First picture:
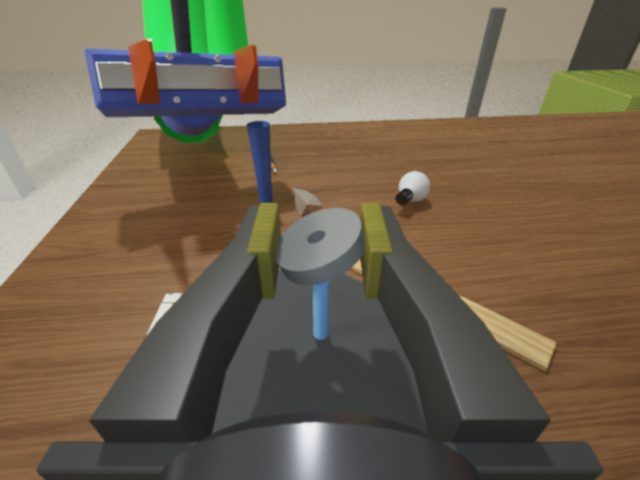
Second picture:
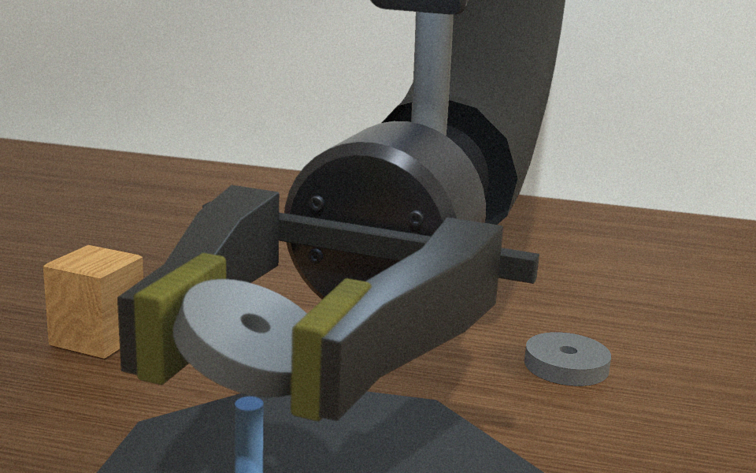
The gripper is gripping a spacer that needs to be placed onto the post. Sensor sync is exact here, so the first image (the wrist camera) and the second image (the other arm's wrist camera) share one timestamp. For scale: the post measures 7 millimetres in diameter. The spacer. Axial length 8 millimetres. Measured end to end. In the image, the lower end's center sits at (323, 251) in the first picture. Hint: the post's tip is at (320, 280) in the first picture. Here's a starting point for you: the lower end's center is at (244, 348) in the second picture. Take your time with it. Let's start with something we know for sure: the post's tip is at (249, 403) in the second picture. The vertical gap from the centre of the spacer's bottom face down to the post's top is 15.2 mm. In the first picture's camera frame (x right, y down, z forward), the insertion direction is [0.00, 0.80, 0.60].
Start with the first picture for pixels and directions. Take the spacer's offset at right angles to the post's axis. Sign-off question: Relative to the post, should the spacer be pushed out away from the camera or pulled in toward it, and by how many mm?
In toward the camera, 0.7 mm
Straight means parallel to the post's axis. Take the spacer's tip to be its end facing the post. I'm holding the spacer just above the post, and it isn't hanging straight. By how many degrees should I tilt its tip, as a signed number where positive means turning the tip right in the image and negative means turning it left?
-22°
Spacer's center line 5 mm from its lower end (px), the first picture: (319, 242)
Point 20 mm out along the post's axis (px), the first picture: (321, 242)
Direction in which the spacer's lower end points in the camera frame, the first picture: [0.37, 0.74, 0.57]
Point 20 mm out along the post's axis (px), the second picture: (249, 330)
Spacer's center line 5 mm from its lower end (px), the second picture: (251, 332)
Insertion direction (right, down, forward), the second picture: [-0.05, 0.95, 0.32]
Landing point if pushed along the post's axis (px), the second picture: (244, 403)
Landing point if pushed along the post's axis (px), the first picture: (323, 279)
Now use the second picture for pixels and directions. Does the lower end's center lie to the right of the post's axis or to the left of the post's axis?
Left
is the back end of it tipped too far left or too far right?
right
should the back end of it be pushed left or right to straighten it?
left
